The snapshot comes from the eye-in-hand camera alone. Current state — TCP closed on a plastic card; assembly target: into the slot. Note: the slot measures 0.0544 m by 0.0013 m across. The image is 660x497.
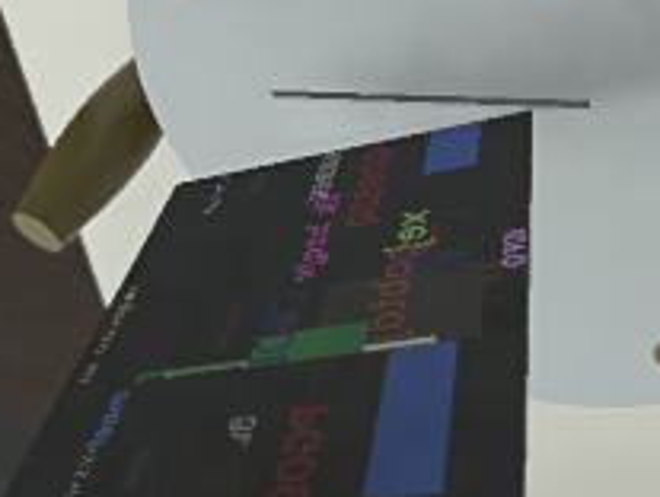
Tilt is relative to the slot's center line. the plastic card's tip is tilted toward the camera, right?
no
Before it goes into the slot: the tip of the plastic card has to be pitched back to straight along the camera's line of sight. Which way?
Toward the lens
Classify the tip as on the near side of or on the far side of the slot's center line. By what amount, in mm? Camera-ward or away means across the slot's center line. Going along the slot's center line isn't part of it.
far side, 3.7 mm
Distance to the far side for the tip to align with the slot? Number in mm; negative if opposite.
-3.7
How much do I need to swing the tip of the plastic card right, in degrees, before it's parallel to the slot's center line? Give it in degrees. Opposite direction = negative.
10
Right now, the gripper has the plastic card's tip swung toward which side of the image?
Left
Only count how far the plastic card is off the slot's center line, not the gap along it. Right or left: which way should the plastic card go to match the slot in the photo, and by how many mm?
Right, 3.7 mm
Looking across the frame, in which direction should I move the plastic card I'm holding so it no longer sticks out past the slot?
To the right.
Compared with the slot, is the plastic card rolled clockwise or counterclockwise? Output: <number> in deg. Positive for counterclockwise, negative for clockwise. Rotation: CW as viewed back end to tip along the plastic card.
1
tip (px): (344, 150)
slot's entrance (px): (413, 100)
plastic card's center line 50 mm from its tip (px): (269, 384)
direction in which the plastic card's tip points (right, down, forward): [0.25, -0.43, 0.87]
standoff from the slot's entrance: 12.2 mm
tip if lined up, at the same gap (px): (374, 153)
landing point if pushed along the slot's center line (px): (383, 98)
